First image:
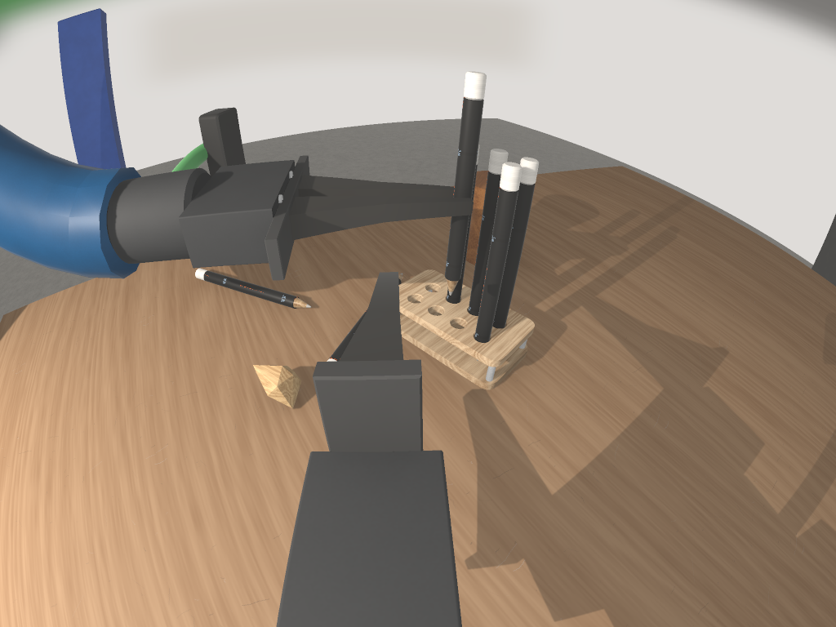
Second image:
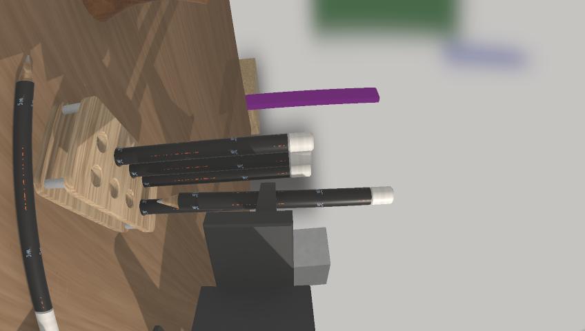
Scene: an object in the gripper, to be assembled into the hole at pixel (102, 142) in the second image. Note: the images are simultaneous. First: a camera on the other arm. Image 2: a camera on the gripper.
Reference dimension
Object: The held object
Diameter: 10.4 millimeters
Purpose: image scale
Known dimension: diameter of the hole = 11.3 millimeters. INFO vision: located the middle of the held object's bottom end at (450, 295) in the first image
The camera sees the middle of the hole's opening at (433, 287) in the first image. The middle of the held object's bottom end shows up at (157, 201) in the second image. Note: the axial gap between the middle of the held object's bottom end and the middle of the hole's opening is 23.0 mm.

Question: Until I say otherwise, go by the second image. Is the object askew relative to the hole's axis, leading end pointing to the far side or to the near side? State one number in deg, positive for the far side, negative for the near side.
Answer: -1
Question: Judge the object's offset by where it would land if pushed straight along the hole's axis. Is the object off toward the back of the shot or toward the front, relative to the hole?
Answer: Toward the back
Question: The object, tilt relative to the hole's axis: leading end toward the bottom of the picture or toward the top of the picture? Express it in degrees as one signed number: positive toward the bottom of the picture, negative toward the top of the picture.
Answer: -2
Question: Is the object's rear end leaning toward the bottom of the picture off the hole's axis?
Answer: Yes
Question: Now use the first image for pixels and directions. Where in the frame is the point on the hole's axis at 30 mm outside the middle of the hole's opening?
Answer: (435, 254)
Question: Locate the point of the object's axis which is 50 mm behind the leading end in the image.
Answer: (458, 227)
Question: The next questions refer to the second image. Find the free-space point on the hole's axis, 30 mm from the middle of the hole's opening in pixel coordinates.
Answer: (148, 136)
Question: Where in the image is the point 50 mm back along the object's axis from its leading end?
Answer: (238, 200)
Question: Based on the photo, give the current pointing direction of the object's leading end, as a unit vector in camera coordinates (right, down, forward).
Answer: [-1.00, 0.03, -0.03]
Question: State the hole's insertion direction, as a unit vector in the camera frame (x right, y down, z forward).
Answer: [-1.00, 0.07, -0.01]
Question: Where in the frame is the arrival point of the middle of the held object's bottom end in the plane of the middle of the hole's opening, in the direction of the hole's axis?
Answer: (124, 202)
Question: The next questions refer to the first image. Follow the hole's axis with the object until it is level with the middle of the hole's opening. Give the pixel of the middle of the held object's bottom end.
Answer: (447, 322)
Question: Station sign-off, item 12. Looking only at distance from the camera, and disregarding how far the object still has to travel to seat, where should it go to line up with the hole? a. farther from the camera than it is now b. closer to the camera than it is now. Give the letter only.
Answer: a
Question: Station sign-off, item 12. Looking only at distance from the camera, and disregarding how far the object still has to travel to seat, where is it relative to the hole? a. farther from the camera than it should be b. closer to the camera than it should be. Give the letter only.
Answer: b
